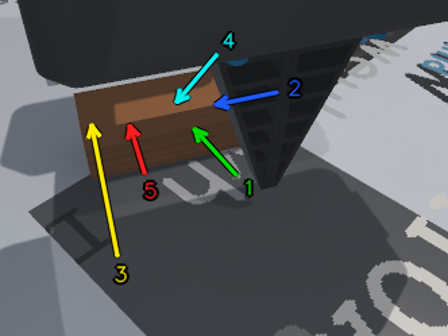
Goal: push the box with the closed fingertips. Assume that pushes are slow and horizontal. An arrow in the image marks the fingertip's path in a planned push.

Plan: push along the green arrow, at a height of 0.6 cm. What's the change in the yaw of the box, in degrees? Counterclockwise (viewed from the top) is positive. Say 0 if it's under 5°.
18
